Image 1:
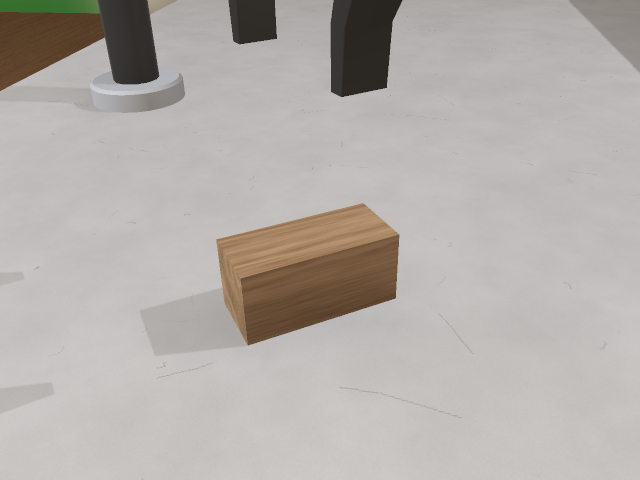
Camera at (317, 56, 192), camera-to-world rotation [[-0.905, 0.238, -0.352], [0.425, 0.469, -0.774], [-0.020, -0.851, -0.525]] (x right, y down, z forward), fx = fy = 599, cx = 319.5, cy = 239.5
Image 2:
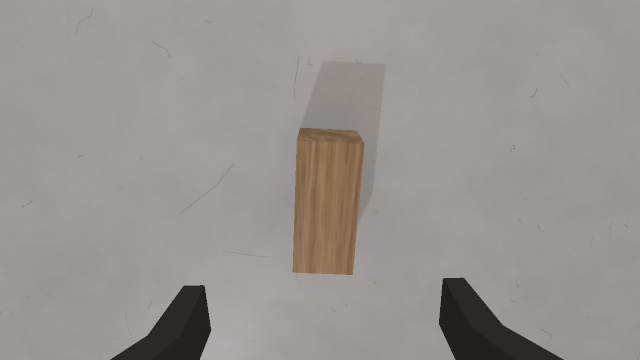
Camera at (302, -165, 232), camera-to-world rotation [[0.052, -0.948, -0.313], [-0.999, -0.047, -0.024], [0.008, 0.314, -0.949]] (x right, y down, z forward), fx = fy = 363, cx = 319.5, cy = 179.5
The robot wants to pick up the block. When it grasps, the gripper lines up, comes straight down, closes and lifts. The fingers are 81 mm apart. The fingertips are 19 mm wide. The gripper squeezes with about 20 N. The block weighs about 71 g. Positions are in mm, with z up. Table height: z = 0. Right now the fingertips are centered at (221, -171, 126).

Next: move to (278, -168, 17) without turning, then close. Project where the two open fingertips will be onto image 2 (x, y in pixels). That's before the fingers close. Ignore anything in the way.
(251, 105) and (390, 101)

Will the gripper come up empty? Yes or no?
Yes

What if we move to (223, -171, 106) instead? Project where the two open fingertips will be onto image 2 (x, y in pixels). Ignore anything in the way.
(221, 272) and (425, 266)

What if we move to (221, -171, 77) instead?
(237, 242) and (407, 237)
